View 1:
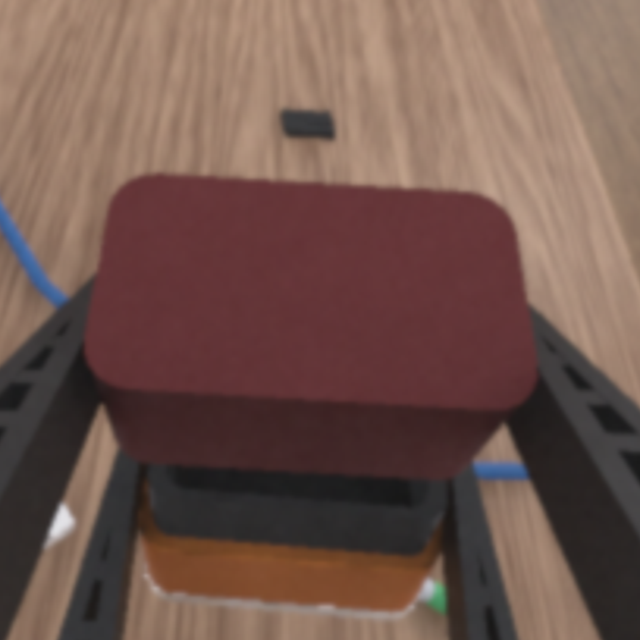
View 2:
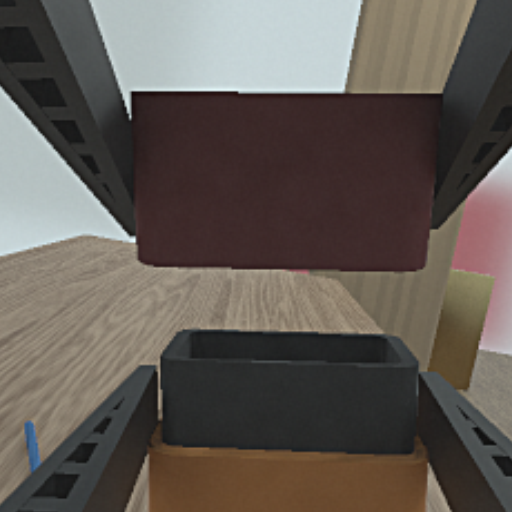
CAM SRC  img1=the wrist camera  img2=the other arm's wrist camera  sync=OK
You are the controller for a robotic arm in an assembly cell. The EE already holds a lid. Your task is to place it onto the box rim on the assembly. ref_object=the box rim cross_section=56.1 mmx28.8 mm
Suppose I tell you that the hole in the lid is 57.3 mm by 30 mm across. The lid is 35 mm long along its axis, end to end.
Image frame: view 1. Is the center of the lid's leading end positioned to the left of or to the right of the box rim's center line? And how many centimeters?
left, 0.25 cm
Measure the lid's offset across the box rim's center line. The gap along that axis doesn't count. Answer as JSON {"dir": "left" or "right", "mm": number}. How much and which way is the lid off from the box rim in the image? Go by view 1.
{"dir": "left", "mm": 2.5}
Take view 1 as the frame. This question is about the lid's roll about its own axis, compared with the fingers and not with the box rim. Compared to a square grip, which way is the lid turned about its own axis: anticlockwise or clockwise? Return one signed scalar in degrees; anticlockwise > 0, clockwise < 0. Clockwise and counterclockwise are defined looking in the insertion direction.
0
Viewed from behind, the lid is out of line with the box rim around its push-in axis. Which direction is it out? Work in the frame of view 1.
Counterclockwise
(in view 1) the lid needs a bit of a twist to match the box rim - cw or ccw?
cw
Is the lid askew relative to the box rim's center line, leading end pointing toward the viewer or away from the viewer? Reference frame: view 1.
away
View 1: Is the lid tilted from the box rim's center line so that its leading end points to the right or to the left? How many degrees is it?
left, 1°
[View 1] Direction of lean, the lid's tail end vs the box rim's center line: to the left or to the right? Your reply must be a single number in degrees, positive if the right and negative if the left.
+1
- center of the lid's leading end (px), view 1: [294, 371]
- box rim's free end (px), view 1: [299, 433]
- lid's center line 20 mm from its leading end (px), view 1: [303, 324]
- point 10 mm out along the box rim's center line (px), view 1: [303, 408]
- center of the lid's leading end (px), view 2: [279, 249]
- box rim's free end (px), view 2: [287, 345]
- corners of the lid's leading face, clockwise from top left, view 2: [160, 230], [398, 235], [434, 273], [130, 267]
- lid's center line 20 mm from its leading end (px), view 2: [281, 161]
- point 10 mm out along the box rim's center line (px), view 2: [288, 303]
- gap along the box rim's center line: 2.27 cm
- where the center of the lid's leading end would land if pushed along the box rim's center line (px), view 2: [277, 345]
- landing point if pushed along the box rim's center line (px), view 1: [286, 431]
